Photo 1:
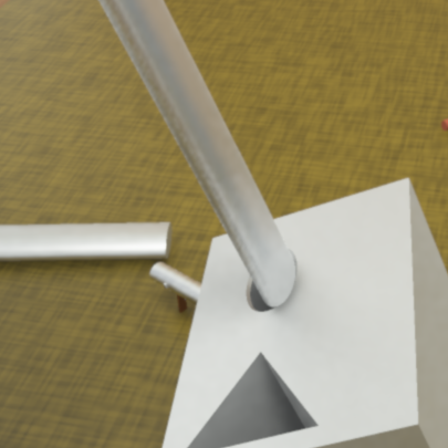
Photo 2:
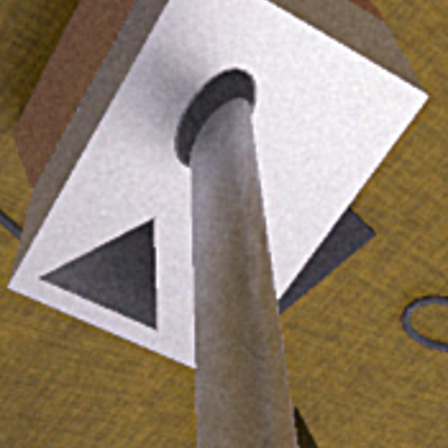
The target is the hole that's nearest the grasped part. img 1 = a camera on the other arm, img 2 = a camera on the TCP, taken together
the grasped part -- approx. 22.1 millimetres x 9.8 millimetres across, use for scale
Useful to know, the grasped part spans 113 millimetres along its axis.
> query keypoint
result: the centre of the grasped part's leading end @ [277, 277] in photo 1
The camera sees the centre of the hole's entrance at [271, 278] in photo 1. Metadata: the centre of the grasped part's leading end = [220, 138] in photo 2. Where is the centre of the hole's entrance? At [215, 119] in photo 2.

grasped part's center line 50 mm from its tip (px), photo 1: [195, 121]
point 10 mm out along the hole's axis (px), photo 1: [256, 249]
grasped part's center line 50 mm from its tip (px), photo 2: [230, 274]
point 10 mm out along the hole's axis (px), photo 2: [217, 139]
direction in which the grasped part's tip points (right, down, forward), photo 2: [-0.05, -0.59, 0.81]
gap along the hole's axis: 1.7 mm
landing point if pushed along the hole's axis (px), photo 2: [219, 135]
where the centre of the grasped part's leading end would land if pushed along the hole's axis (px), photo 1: [280, 282]

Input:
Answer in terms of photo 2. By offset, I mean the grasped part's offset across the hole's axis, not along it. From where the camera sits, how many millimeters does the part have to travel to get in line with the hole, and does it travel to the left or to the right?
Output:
0.6 mm, to the left

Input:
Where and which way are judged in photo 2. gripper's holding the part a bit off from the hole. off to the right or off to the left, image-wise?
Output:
to the right

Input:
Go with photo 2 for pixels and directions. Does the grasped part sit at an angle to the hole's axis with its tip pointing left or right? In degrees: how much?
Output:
right, 1°

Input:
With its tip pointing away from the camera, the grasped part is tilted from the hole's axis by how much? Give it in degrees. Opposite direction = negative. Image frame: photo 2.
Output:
-4

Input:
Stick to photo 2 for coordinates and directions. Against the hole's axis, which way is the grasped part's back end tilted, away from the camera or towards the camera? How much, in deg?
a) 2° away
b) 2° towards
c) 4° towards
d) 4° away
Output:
d

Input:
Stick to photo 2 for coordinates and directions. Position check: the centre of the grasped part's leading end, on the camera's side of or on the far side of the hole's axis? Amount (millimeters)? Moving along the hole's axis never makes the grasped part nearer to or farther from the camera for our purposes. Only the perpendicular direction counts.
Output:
far side, 4.0 mm

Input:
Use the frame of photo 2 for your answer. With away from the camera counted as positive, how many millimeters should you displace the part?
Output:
-4.0 mm

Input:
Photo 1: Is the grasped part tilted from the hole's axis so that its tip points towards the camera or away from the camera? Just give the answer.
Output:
away

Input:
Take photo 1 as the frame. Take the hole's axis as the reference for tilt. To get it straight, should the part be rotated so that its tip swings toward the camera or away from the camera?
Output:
Toward the camera

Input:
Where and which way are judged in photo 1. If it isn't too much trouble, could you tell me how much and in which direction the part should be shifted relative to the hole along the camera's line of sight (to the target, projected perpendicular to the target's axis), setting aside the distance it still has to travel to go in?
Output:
3.7 mm away from the camera
